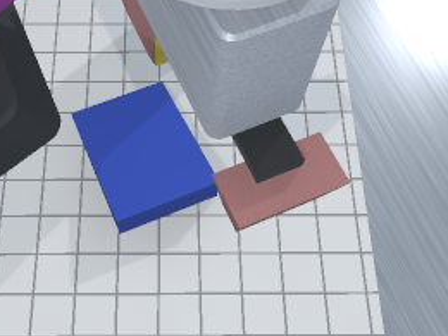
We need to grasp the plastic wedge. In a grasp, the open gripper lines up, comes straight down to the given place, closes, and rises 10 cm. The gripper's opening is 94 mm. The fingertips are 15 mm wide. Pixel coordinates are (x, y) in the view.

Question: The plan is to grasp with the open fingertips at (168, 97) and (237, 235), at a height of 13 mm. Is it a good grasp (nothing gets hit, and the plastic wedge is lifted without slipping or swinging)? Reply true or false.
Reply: false
